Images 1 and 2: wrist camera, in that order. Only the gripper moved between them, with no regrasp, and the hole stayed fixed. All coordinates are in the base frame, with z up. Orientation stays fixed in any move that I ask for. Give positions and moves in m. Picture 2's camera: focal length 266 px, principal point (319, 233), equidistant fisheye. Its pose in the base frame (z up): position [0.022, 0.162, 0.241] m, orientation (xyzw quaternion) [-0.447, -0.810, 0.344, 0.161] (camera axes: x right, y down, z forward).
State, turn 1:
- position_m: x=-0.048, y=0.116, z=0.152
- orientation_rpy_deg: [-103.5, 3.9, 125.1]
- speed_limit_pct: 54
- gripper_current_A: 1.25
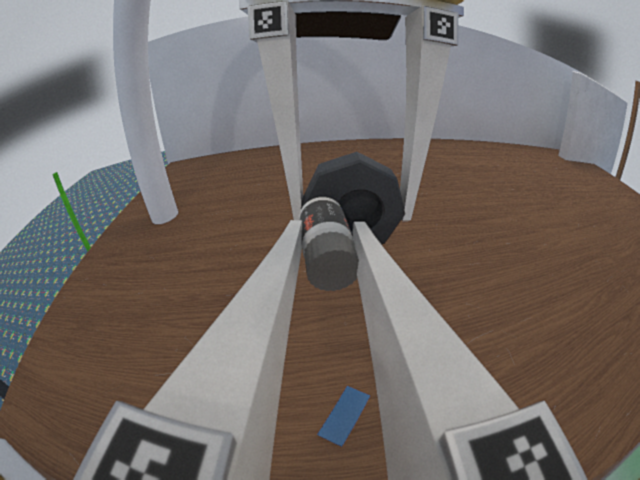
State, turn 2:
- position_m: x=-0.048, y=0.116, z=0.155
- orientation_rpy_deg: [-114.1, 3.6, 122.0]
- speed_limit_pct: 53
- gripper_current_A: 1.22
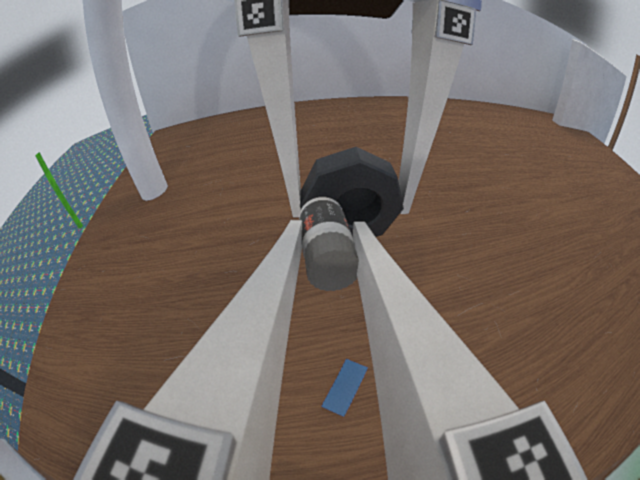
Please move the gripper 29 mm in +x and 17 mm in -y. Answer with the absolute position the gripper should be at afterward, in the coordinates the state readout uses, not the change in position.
x=-0.019, y=0.099, z=0.155

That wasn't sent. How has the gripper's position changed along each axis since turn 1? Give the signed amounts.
x=0.000, y=0.000, z=0.003
